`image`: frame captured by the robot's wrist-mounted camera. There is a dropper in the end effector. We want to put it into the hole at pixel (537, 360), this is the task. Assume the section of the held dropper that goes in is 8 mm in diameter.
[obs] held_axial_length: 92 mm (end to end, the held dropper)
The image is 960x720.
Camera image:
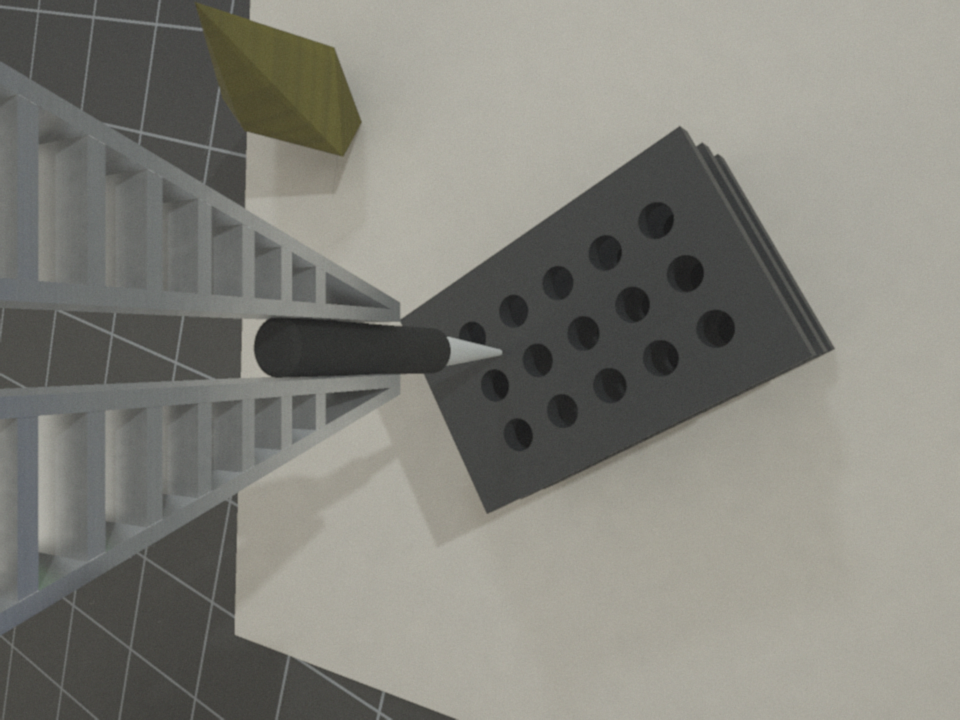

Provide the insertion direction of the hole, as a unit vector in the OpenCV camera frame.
[0.51, -0.03, 0.86]

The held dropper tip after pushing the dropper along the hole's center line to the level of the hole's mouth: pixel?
(502, 352)

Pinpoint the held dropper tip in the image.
(499, 352)

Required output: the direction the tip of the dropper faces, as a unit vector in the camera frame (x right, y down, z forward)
[0.44, 0.02, 0.90]

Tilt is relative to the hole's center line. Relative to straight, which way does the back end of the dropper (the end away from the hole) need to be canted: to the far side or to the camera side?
Far side

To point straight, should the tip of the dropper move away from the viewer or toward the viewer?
toward

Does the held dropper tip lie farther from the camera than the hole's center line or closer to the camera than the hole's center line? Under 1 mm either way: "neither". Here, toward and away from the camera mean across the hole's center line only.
Farther

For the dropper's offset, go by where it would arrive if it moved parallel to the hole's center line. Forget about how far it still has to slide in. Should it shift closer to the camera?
Yes

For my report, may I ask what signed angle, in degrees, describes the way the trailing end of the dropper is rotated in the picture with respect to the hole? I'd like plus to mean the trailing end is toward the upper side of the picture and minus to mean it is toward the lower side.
+2°

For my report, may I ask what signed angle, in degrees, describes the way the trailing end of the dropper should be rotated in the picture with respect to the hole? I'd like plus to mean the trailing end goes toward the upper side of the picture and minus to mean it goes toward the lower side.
-2°

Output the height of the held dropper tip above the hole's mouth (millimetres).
1.4

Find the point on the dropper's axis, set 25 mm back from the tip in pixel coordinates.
(457, 351)

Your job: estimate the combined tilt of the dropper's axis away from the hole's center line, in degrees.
6
